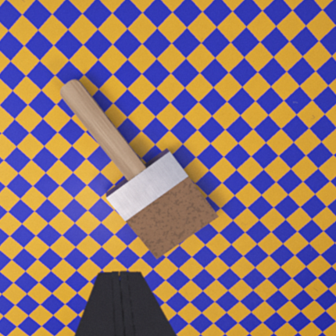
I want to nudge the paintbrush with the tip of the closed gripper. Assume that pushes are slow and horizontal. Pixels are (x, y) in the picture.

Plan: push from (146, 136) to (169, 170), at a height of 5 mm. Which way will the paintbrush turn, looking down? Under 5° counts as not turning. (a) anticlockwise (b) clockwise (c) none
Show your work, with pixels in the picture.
In the picture, it goes mostly down.
The center of mass is at (143, 180).
The push's line passes right of the center of mass.
Pushing down, right of the center of mass, turns it clockwise.
Answer: b
